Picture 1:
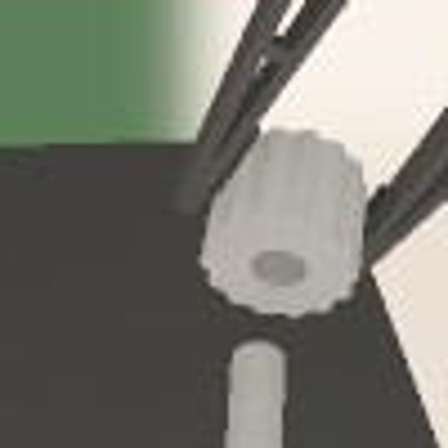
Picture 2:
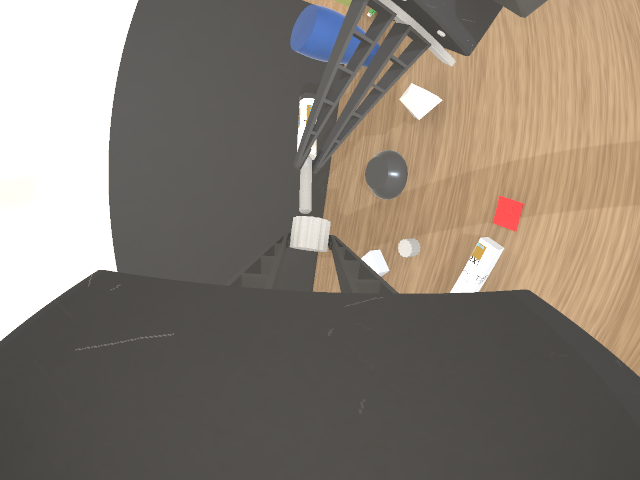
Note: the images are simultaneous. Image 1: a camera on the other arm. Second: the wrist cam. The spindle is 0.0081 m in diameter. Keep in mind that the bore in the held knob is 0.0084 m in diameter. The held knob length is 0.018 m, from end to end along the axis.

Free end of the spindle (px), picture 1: (259, 349)
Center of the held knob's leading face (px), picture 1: (279, 268)
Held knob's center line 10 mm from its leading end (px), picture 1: (286, 219)
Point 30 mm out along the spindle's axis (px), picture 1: (267, 196)
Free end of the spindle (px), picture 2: (305, 213)
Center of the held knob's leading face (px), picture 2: (312, 220)
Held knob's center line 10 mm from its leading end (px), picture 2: (309, 235)
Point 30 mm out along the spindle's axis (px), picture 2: (304, 257)
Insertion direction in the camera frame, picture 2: [0.01, -0.99, 0.13]
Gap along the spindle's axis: 7.2 mm
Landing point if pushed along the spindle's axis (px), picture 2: (312, 209)
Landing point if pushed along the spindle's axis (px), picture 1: (277, 309)
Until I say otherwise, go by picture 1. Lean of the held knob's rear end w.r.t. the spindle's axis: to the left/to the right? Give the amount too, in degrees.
Right, 5°
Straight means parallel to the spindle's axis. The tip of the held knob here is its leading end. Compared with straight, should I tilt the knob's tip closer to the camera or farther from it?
Farther from the camera.
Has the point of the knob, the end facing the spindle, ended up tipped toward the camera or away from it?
Toward the camera
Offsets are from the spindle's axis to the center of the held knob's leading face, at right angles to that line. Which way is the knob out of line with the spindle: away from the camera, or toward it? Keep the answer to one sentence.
It is out of line toward the camera.
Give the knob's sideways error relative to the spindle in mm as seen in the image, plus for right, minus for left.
+2.4 mm
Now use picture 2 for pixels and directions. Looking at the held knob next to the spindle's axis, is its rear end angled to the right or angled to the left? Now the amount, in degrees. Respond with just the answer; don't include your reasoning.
Left, 7°
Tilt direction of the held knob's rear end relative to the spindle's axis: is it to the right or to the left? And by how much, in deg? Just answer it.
Left, 7°
